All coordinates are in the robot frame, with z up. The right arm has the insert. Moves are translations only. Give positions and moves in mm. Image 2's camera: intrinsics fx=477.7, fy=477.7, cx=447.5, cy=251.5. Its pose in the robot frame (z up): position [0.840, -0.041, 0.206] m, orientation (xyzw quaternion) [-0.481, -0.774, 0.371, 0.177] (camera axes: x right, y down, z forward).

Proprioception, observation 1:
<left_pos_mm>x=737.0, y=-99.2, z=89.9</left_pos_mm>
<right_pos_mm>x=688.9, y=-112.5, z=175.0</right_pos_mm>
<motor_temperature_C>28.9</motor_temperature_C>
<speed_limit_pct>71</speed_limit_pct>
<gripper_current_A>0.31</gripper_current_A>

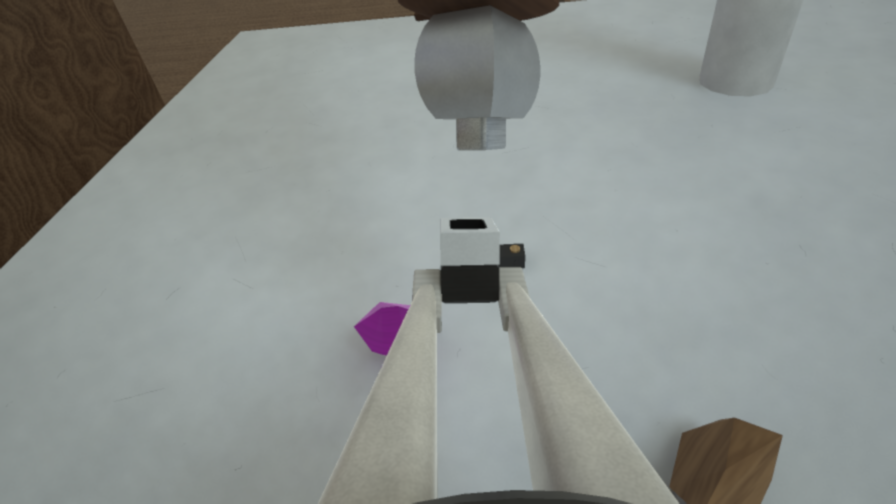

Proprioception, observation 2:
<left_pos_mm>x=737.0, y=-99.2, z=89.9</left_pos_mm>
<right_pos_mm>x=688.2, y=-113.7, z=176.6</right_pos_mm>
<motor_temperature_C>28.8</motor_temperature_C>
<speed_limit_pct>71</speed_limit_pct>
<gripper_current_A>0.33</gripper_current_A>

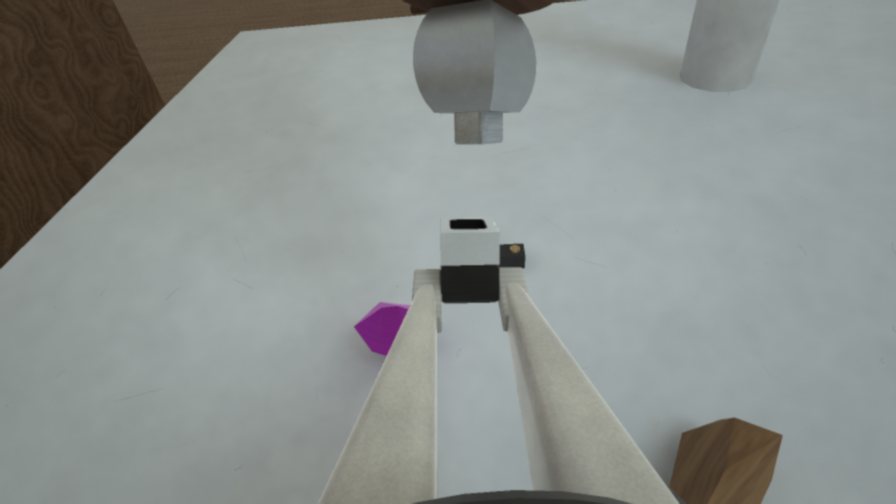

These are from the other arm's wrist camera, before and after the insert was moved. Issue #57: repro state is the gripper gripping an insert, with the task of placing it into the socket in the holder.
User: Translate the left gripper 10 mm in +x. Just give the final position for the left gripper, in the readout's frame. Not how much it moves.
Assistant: x=747.0, y=-99.2, z=89.9
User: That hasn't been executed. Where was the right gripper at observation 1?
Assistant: x=688.9, y=-112.5, z=175.0
